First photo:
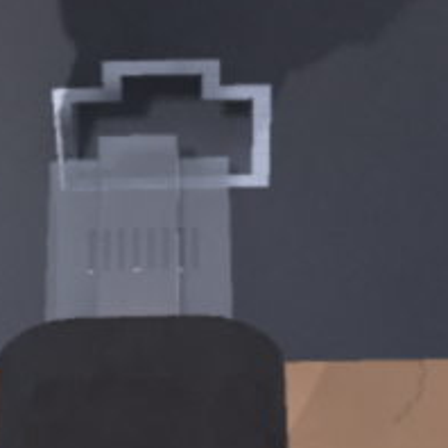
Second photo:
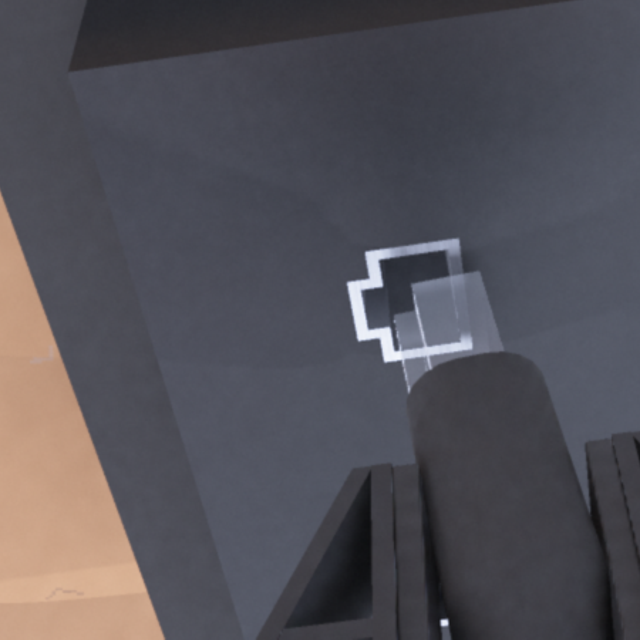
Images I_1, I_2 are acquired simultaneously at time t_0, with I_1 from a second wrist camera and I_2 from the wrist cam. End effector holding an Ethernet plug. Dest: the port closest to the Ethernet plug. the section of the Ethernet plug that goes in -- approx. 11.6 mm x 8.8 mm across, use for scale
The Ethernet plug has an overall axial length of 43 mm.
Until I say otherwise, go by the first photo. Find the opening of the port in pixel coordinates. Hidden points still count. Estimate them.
(163, 138)
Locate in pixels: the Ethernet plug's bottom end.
(141, 190)
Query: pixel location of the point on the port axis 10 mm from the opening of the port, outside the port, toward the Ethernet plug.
(163, 250)
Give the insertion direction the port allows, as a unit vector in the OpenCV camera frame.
[-0.01, -0.82, 0.57]
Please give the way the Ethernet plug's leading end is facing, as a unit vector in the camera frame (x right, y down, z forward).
[-0.01, -0.86, 0.52]
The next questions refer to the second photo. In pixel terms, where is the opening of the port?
(420, 301)
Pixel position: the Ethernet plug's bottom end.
(452, 321)
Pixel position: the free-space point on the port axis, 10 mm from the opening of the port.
(429, 368)
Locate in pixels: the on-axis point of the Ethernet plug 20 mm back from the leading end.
(490, 466)
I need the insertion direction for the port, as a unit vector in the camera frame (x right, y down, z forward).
[-0.11, -0.58, 0.81]
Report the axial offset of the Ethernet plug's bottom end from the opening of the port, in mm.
2
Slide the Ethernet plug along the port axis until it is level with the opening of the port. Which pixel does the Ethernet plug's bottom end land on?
(449, 309)
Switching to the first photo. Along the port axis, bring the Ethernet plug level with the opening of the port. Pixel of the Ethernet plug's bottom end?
(141, 169)
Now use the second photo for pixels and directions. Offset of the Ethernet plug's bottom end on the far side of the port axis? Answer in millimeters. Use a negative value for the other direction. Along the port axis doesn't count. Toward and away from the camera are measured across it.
2
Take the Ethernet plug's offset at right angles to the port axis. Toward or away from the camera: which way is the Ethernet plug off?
Away from the camera
